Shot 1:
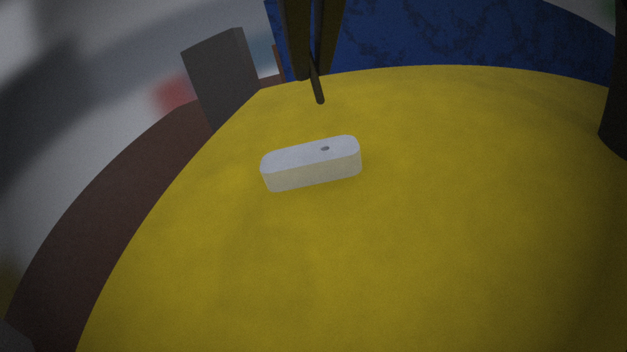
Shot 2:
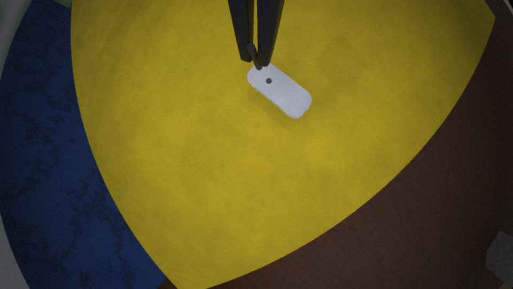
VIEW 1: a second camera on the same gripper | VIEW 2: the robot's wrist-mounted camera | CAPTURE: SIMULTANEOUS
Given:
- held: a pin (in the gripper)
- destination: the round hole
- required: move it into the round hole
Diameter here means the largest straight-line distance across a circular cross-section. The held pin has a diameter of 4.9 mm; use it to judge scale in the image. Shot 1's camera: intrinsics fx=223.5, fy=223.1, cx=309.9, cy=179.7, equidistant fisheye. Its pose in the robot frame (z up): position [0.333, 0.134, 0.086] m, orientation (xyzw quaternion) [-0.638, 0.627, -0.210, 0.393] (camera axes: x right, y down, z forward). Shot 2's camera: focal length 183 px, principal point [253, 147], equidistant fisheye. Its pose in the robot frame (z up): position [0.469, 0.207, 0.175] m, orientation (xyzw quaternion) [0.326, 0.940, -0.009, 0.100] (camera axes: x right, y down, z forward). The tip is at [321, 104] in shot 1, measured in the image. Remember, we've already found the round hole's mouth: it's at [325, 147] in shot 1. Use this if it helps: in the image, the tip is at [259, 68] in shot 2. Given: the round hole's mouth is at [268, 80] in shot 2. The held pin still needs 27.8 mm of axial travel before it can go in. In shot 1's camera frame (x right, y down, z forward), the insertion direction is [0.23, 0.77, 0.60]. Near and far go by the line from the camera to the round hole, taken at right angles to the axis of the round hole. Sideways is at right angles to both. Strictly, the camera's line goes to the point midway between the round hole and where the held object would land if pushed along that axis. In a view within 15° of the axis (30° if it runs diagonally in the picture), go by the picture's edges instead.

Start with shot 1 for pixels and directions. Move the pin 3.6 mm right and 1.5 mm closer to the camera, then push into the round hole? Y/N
No. That move goes the wrong way. Swing the pin's top 2 deg right, pivoting on its tip. Shift the pin 3.6 mm left and 1.5 mm closer to the camera. Then slide it straight in.
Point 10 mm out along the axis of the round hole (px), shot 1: [321, 133]
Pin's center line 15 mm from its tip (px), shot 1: [314, 79]
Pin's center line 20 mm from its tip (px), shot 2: [255, 57]
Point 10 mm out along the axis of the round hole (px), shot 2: [267, 77]
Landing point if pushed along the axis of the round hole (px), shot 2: [264, 79]
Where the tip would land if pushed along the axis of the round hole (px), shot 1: [330, 145]
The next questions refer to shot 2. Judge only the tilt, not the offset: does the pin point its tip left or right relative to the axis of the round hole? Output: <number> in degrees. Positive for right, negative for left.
-1
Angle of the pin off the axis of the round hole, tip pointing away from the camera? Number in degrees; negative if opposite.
2
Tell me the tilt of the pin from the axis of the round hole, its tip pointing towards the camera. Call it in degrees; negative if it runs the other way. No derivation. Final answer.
-2
